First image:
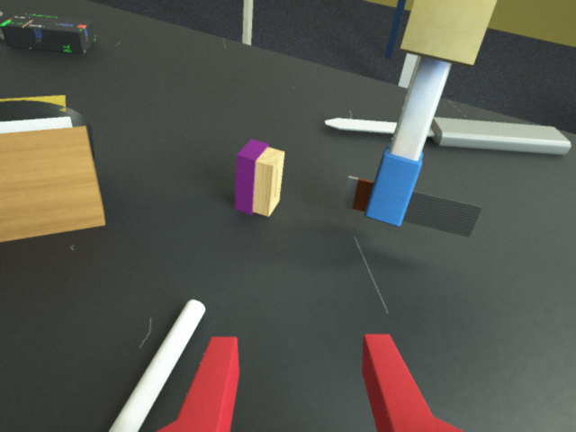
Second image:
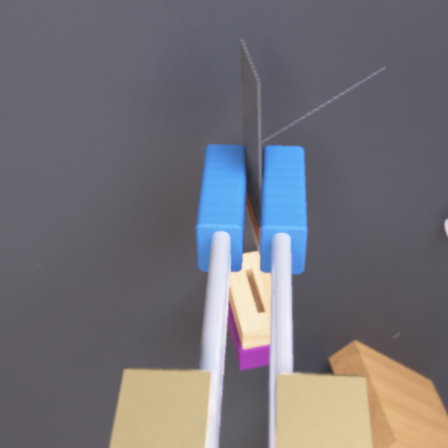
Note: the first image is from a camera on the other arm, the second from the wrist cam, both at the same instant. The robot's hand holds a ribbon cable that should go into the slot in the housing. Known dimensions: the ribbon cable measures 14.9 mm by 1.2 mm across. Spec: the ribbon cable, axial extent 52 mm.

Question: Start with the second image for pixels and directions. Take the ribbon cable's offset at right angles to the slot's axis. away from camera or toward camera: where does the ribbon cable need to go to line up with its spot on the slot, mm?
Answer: away from camera, 6 mm

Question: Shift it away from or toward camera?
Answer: Away

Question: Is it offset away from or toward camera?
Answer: Toward

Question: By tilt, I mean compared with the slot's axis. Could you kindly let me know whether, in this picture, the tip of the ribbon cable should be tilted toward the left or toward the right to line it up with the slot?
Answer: The tip should be tilted toward the left.

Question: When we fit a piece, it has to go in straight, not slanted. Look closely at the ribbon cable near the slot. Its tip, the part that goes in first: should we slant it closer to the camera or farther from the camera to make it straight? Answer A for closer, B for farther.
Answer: A

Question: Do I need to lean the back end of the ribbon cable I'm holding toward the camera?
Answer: No.

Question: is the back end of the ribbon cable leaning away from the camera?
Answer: no

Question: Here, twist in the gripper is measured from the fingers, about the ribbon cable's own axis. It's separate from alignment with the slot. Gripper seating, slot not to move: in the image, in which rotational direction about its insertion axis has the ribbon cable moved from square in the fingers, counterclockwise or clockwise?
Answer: Counterclockwise

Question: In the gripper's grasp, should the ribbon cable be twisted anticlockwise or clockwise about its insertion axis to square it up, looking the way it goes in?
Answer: Clockwise
